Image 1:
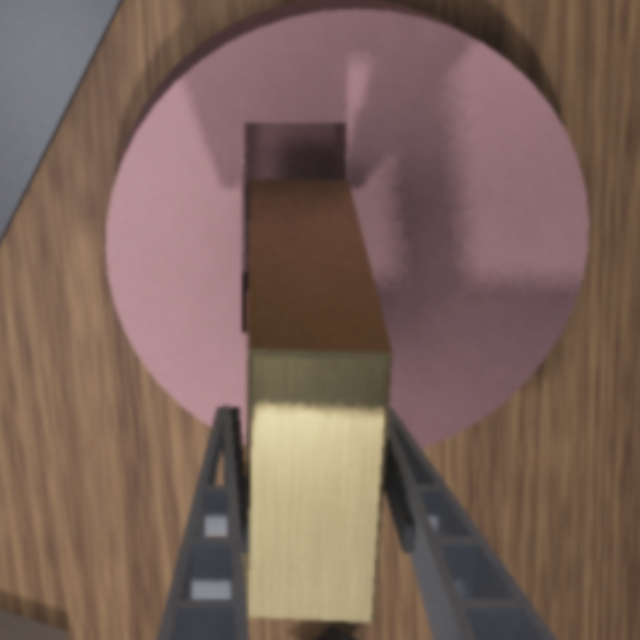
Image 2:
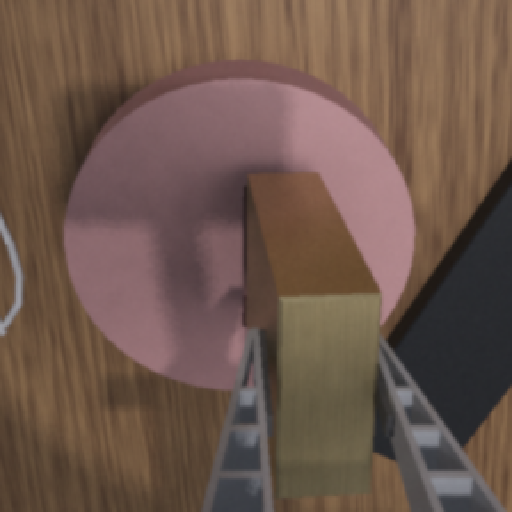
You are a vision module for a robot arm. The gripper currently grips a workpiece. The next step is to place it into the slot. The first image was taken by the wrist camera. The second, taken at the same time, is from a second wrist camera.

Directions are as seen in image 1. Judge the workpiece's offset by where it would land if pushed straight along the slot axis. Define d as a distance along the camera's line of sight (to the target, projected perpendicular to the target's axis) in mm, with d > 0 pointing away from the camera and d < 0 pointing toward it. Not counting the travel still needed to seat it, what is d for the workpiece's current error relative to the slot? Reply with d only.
9.2
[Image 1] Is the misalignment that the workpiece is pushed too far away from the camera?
Yes
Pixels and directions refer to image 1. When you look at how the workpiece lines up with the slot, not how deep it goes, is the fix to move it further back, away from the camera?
No
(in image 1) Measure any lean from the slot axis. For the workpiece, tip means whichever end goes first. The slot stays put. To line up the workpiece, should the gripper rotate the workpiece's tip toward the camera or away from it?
Rotate the tip 2.4° away from the camera.
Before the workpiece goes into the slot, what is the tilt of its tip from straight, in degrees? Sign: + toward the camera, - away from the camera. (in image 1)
+2.4°
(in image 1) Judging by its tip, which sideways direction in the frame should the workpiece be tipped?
Left
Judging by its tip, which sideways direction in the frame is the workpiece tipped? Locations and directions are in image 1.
Right
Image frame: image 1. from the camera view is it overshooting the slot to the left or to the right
to the left
